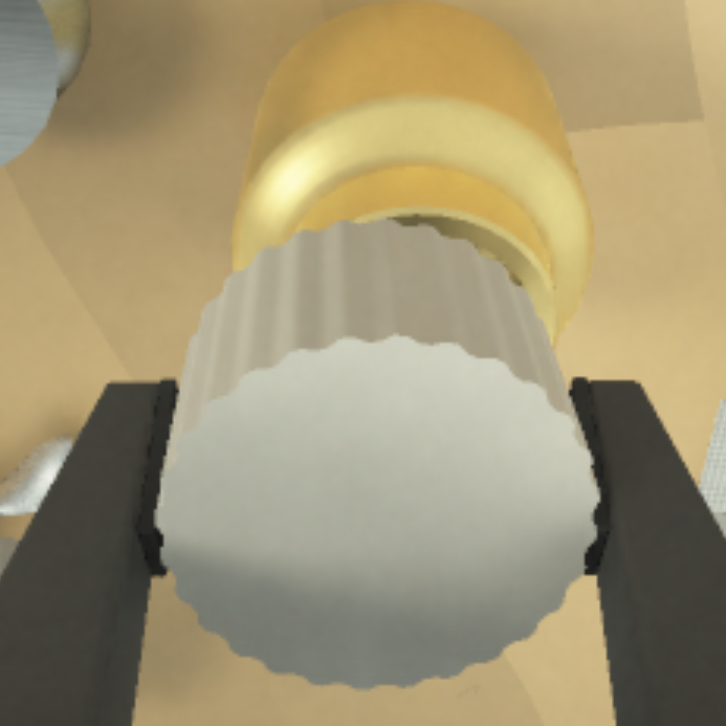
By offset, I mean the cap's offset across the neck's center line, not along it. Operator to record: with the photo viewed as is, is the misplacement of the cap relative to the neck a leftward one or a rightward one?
Leftward
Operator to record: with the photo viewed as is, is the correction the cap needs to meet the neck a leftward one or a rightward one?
Rightward
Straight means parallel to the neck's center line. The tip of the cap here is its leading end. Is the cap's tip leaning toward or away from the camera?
It's leaning away from the camera.
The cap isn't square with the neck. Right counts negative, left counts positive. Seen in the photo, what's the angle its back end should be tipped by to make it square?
3°
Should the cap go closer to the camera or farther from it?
Farther
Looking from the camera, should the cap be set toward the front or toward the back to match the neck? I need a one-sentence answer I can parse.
It should be set toward the back.
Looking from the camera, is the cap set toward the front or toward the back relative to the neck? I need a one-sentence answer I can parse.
It is set toward the front.
